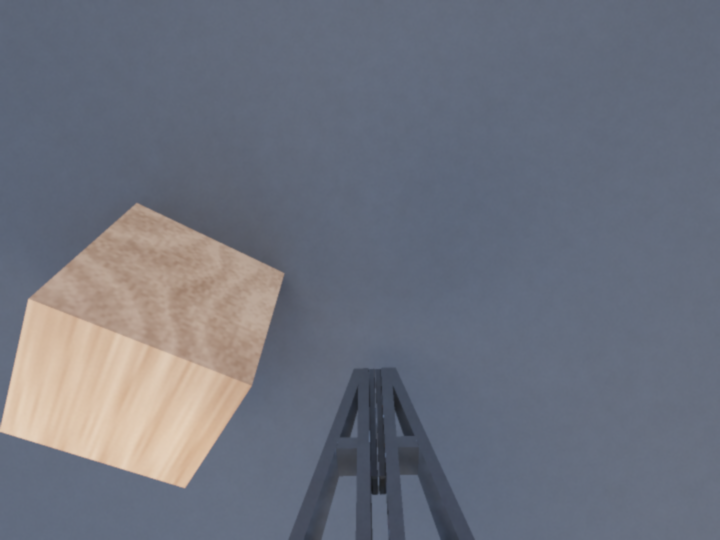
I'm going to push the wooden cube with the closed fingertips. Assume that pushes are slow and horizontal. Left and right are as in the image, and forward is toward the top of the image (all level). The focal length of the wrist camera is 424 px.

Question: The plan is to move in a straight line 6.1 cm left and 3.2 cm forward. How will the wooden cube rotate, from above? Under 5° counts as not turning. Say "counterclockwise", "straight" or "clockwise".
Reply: counterclockwise

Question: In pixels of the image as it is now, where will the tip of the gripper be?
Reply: (157, 293)

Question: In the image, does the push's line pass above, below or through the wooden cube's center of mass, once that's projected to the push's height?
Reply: Above it
